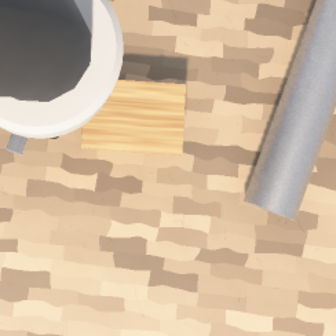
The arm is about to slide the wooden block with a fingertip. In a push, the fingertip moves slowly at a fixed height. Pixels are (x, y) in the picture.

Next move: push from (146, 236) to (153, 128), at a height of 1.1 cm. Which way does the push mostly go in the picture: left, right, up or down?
up

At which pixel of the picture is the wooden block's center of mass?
(132, 116)

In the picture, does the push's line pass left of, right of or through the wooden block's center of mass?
Right of it

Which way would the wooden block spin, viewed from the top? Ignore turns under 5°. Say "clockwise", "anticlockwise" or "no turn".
anticlockwise
